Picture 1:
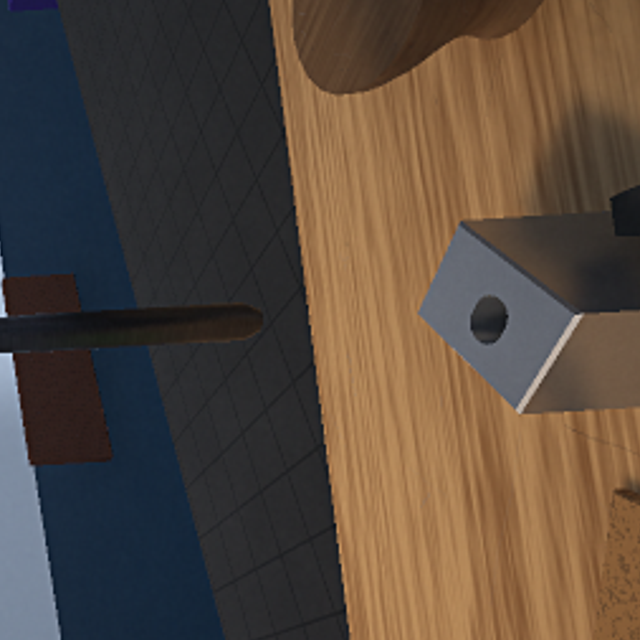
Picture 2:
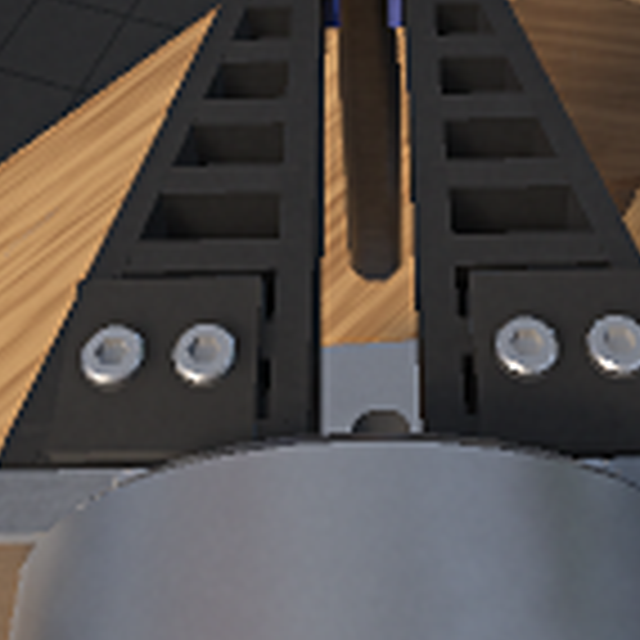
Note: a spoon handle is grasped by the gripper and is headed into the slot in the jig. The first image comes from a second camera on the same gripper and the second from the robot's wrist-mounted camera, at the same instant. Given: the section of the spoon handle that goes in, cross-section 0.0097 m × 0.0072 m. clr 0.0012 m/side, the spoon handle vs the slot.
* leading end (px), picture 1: (258, 320)
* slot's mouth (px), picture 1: (488, 320)
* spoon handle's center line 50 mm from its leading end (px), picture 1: (50, 332)
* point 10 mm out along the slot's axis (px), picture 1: (445, 322)
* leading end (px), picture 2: (376, 271)
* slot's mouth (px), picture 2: (381, 433)
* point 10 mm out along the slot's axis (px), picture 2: (380, 409)
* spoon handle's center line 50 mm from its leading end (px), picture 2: (369, 93)
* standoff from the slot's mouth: 5.20 cm
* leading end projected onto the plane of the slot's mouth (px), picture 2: (380, 410)
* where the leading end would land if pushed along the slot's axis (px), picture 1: (475, 307)
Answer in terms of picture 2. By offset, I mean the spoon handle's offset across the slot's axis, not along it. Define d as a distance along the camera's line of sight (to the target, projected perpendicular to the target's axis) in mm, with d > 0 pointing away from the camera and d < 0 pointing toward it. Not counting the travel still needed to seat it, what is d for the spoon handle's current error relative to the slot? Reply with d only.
4.8
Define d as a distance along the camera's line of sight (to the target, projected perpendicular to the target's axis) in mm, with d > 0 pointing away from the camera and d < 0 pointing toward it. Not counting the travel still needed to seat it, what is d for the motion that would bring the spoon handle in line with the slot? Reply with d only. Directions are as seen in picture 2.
-4.8
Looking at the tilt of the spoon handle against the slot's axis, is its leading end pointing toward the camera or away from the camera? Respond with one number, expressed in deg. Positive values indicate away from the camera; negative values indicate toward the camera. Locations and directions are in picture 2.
-0.7
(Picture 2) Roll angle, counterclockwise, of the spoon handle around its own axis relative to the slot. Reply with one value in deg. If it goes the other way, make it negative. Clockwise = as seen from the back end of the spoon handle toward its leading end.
-2.6
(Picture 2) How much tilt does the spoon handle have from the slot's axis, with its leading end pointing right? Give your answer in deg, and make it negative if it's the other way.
+0.2
